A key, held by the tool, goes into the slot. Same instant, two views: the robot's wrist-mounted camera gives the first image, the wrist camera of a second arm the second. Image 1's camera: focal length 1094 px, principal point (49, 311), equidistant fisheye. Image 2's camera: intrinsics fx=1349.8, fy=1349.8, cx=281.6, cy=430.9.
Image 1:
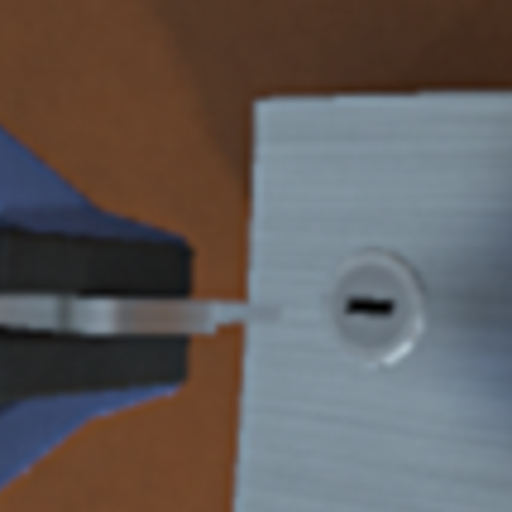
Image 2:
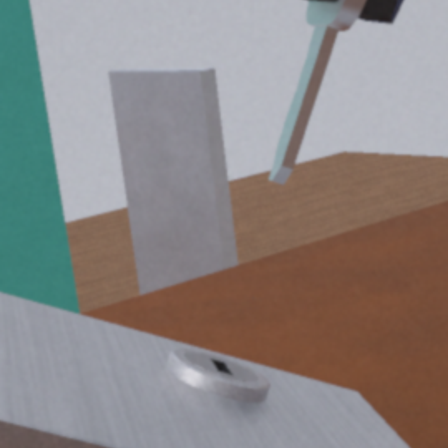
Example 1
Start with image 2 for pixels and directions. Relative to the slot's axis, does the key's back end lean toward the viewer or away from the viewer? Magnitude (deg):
2 degrees away

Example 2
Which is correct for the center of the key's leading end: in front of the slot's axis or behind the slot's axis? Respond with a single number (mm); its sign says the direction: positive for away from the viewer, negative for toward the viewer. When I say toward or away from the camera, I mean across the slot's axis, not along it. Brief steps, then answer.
Image 2: tip at (276, 182), slot at (221, 367)
Image 1: tip at (266, 312), slot at (369, 306)
Let g be the gap along the axis, d the offset away from image 2's camera, and s the offset to the right in image 2
s ≈ -1.1 mm
In image 2 it looks 33.8 mm out along the axis: 0.98 g + 0.21 d = 33.8
In image 1 it looks 14.6 mm out along the axis: 0.4 g + 0.87 d - 0.28 s = 14.6
Solving: g = 34.4 mm, d = 0.6 mm
=> 0.6

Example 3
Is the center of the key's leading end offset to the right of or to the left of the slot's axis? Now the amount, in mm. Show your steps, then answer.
Tip at (276, 182), slot at (221, 367)
Gap along the axis ≈ 34.3 mm
Pushed straight in, it lands at (215, 364)
Its miss has a component of 6.1 px to the left
Scale that way ≈ 5.54 px/mm
Offset = 6.1 / 5.54 = 1.1 mm
=> 1.1 mm left

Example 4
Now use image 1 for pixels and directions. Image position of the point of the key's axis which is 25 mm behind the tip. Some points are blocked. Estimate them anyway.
(161, 310)

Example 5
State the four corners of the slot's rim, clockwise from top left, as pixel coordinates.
(346, 296), (394, 299), (393, 317), (345, 313)

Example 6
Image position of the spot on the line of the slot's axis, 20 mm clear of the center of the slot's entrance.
(318, 306)

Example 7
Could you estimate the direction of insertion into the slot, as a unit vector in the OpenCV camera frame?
[0.64, 0.00, 0.77]

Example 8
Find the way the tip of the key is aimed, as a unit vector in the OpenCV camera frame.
[0.67, 0.01, 0.74]

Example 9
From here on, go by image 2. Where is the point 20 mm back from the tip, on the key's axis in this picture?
(312, 70)

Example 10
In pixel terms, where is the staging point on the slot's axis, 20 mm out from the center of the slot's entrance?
(256, 262)

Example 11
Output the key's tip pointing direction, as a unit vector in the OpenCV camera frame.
[-0.32, 0.93, 0.20]

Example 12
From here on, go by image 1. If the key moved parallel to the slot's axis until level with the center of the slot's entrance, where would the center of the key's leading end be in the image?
(363, 311)
